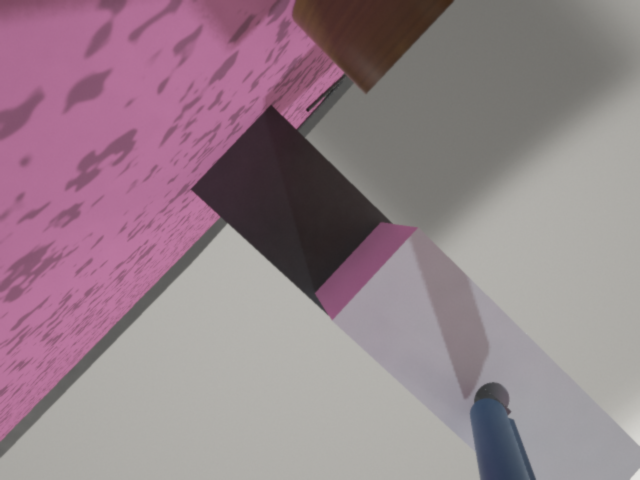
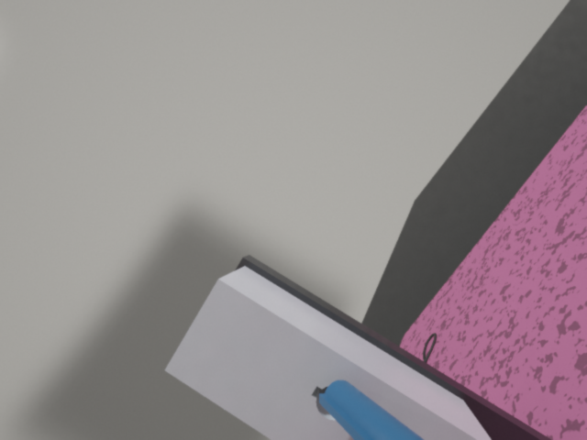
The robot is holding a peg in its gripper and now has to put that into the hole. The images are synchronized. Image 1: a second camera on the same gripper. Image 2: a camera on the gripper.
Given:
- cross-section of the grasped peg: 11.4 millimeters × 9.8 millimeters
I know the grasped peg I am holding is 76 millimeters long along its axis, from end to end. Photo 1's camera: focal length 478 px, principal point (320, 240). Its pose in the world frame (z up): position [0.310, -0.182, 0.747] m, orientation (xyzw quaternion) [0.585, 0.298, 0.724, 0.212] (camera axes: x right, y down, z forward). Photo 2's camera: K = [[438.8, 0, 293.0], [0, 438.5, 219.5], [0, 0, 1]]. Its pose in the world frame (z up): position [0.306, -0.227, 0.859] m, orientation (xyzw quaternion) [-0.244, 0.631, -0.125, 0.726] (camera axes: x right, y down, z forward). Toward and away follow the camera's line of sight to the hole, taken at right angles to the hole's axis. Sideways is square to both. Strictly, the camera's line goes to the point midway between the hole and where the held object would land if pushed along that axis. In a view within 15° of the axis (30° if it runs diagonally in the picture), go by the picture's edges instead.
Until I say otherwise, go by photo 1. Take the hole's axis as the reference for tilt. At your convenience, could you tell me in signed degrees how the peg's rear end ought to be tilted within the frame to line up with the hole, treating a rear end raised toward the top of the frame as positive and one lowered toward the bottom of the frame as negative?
+13°

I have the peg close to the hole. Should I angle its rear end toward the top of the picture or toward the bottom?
Top

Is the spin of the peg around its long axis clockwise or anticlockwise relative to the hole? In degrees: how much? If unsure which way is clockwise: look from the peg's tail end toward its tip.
anticlockwise, 30 deg

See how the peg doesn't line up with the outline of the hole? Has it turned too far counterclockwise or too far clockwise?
counterclockwise

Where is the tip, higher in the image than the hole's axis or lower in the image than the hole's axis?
lower

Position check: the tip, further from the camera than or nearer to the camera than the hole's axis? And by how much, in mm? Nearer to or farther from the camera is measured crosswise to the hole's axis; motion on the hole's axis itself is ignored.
0 mm

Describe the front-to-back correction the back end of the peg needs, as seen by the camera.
Leaning away from the camera

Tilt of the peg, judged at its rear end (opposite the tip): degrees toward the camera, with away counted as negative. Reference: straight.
16°
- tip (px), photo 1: (488, 415)
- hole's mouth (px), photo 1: (491, 400)
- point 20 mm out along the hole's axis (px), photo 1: (531, 433)
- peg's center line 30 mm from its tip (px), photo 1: (503, 474)
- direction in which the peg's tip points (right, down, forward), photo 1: [0.24, -0.06, 0.97]
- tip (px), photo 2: (339, 396)
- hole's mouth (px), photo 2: (333, 402)
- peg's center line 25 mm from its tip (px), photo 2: (376, 429)
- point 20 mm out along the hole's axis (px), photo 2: (332, 434)
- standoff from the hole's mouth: 3 mm
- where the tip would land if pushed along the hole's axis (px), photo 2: (339, 392)
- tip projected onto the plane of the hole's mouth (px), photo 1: (482, 410)
